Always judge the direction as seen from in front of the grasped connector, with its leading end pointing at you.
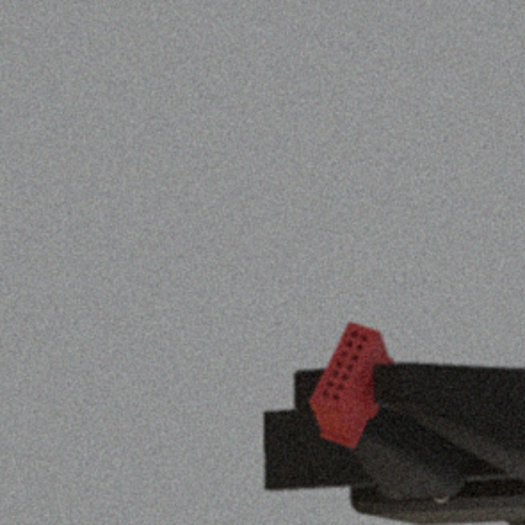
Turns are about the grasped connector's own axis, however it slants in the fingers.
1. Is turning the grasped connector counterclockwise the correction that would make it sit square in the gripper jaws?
Yes

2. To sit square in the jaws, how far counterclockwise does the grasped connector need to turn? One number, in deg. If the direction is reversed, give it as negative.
19
